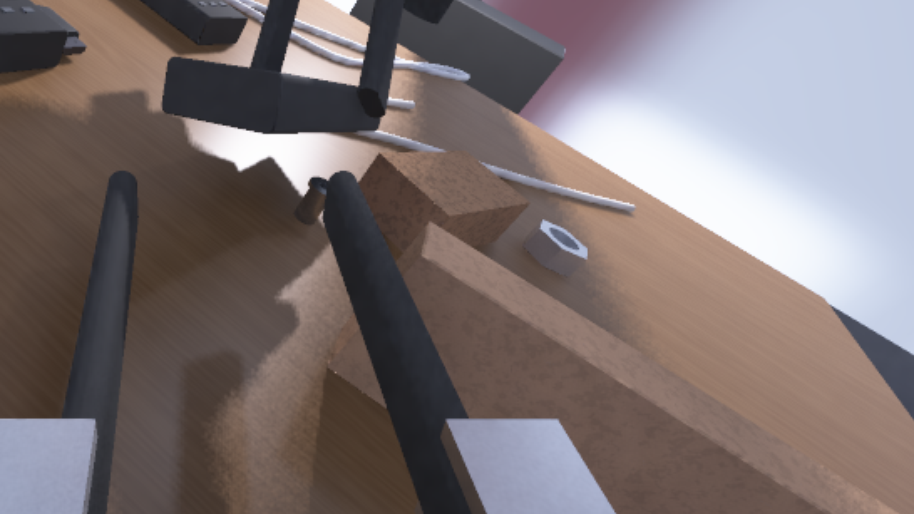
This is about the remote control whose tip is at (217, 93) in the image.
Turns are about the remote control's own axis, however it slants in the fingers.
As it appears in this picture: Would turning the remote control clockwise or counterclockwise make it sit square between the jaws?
counterclockwise
